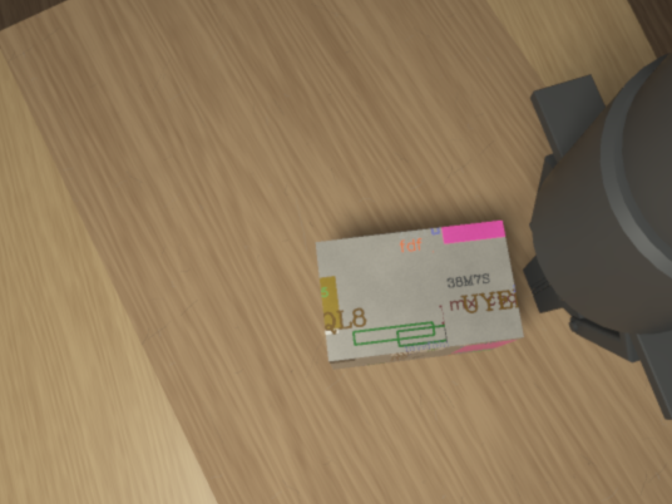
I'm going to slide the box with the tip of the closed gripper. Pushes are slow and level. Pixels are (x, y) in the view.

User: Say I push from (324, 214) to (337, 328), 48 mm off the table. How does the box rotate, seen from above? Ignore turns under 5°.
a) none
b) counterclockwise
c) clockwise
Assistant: b
